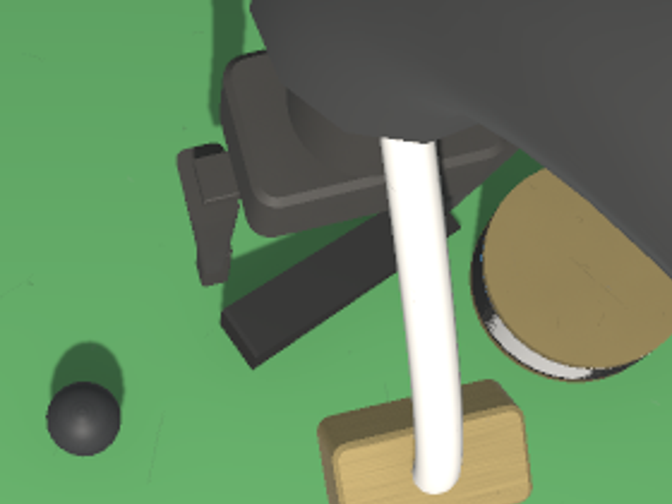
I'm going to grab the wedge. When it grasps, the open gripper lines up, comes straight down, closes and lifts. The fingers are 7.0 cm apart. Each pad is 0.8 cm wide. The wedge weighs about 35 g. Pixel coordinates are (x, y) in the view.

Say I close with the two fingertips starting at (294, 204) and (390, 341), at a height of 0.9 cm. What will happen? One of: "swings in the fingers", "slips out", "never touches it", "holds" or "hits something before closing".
holds
